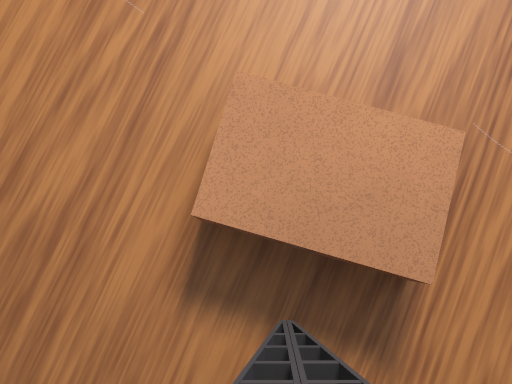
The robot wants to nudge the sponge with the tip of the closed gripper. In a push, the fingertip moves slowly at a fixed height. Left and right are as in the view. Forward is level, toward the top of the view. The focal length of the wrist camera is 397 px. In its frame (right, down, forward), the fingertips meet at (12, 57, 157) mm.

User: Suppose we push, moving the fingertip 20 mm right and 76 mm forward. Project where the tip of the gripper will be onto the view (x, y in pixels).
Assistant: (330, 147)

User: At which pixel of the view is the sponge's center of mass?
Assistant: (324, 179)

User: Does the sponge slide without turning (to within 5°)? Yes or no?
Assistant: Yes

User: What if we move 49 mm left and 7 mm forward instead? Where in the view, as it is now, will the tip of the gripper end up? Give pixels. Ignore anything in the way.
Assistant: (162, 317)
